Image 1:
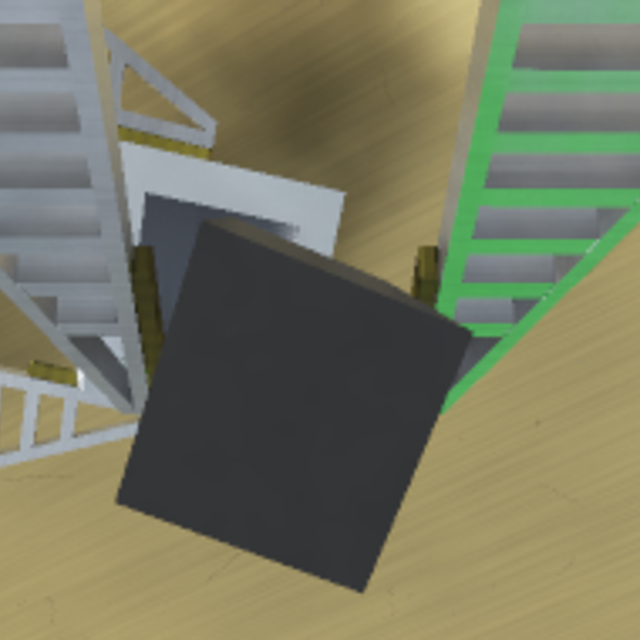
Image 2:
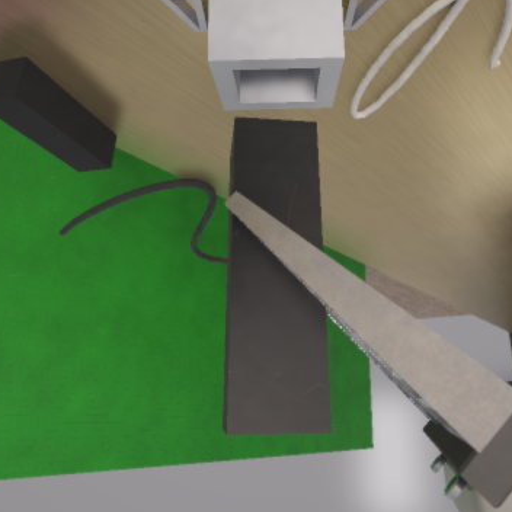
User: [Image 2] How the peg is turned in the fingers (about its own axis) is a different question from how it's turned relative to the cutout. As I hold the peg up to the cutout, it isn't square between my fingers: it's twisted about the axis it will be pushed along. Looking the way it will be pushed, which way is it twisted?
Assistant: Clockwise

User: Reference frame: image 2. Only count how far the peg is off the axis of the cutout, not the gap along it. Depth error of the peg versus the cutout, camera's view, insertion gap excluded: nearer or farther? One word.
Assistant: farther

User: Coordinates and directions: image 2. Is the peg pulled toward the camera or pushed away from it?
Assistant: pushed

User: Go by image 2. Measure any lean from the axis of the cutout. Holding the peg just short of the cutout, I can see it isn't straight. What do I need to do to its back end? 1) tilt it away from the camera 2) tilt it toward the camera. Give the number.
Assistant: 1

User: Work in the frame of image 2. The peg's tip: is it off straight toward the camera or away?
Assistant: Away, by 10.9°.

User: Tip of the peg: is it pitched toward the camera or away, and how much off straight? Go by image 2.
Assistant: Away, 10.9°

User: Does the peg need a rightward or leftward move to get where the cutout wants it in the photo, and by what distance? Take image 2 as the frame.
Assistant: Rightward, 2.0 mm

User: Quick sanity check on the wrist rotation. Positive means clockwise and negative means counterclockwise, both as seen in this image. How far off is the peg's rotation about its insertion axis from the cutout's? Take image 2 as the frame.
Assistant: 9.2°

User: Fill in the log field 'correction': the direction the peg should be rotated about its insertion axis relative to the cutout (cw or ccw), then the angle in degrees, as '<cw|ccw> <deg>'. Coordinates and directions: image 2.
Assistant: ccw 9.2

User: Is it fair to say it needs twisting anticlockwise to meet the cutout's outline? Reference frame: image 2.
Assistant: Yes
